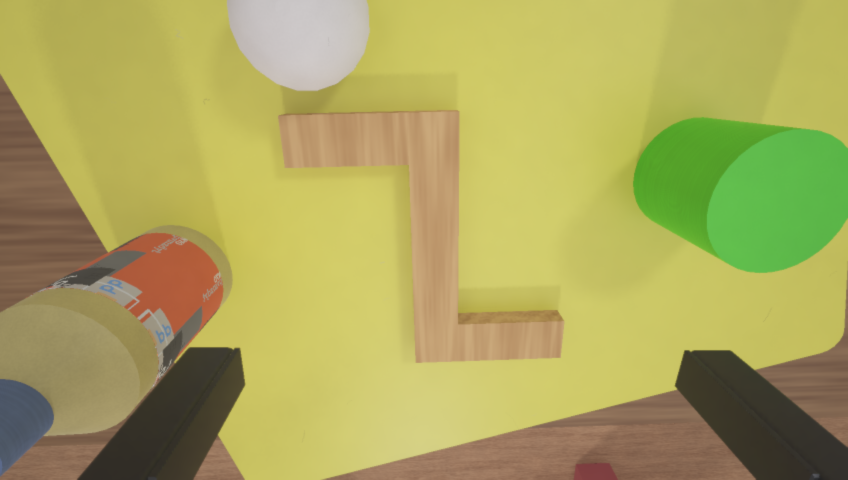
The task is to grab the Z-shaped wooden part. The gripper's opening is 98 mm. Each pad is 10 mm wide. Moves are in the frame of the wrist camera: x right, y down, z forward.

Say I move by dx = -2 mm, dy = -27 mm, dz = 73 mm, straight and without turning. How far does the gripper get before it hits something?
All the way

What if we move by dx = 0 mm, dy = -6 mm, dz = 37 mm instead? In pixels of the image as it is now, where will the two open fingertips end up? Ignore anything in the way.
(294, 310) and (608, 313)

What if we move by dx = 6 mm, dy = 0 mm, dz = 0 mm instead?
(271, 366) and (705, 367)

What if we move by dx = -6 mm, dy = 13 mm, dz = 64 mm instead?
(299, 350) and (560, 351)

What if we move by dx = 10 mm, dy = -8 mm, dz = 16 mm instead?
(309, 316) and (679, 319)

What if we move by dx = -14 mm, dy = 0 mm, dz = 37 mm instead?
(247, 330) and (563, 332)

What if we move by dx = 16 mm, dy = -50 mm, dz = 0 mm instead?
(317, 140) and (750, 150)

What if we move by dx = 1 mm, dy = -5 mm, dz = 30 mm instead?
(290, 317) and (622, 320)

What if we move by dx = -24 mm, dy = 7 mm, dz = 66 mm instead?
(253, 333) and (513, 335)
